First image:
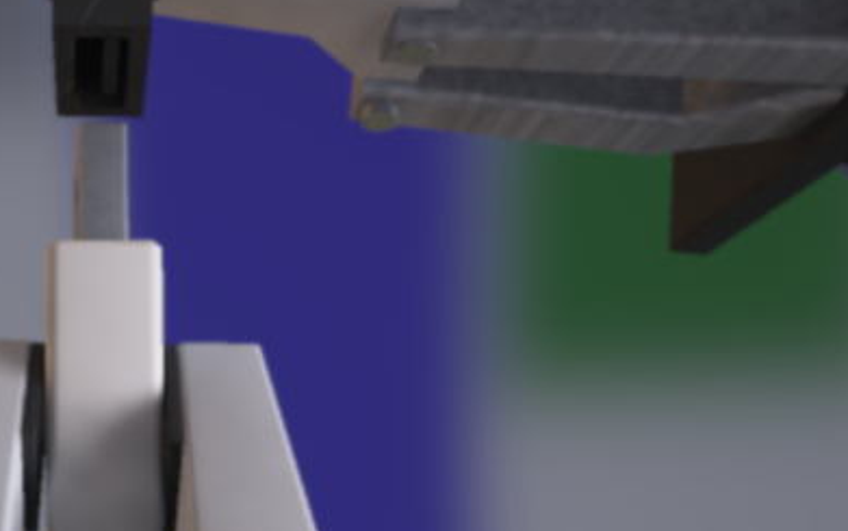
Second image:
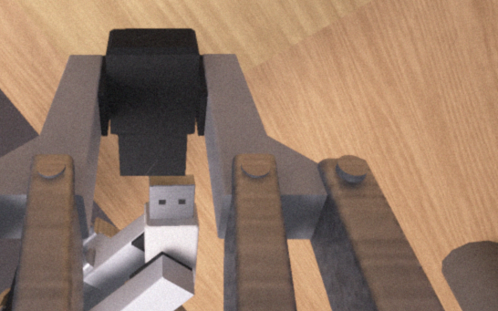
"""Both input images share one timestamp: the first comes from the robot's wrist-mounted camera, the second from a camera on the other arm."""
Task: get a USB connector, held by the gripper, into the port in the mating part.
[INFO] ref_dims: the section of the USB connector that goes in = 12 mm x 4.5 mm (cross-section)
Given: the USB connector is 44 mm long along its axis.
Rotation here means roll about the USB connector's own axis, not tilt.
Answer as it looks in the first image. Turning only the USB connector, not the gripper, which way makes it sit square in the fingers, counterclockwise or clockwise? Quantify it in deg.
counterclockwise, 2°
